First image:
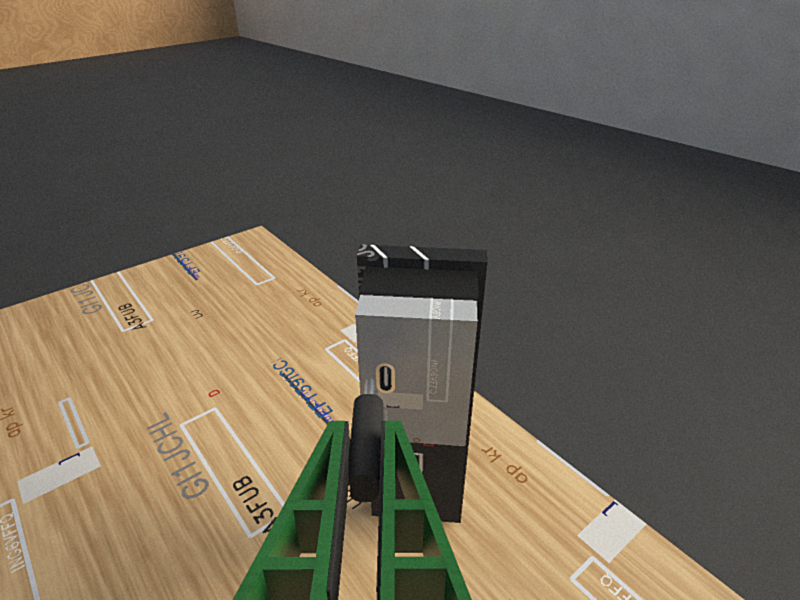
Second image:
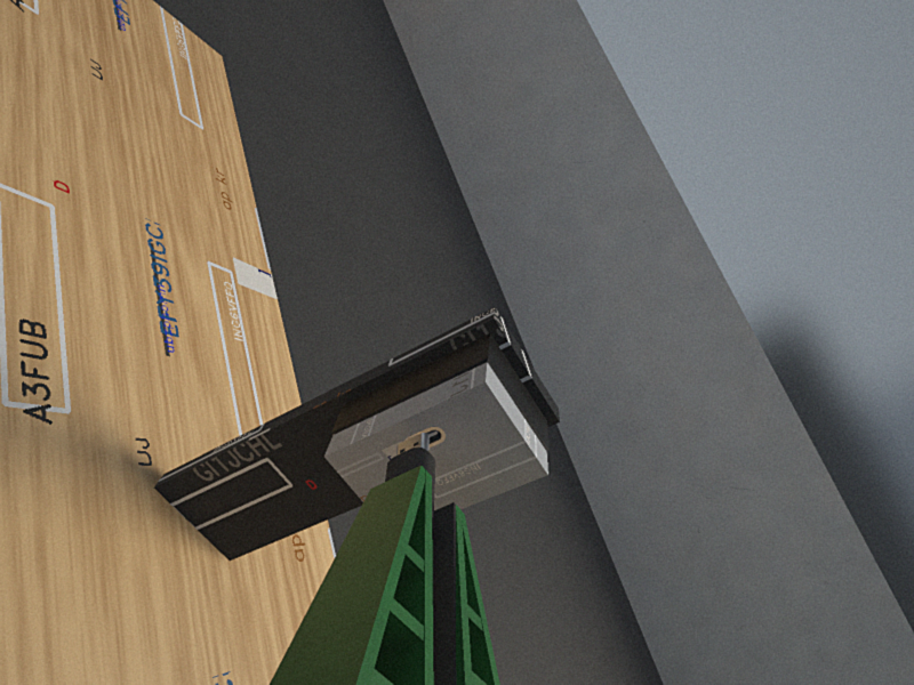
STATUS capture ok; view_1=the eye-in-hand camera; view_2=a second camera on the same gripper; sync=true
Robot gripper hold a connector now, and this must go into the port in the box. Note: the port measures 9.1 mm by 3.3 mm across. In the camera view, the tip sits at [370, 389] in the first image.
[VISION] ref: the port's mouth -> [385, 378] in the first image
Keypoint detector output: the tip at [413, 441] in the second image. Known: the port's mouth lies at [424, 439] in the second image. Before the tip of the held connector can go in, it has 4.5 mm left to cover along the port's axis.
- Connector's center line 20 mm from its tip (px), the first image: [366, 448]
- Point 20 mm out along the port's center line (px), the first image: [375, 436]
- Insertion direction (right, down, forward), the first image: [0.09, -0.57, 0.82]
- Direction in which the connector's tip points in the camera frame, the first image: [0.00, -0.54, 0.84]
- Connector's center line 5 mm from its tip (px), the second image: [412, 456]
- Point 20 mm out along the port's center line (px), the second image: [412, 499]
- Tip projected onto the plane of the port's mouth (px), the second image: [416, 429]
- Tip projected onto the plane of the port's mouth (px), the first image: [372, 378]
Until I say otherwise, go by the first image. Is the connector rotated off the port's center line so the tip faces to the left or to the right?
Left
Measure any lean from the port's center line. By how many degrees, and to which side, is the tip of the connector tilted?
5.1° to the left
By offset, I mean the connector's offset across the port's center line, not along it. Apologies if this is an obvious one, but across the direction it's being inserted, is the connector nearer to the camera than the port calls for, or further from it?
further
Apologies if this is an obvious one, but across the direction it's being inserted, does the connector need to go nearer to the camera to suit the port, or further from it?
nearer
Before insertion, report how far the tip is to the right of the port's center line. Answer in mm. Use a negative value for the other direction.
-4
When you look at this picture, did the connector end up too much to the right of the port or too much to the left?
left
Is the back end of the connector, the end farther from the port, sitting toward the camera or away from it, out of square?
Toward the camera
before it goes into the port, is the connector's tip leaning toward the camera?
no
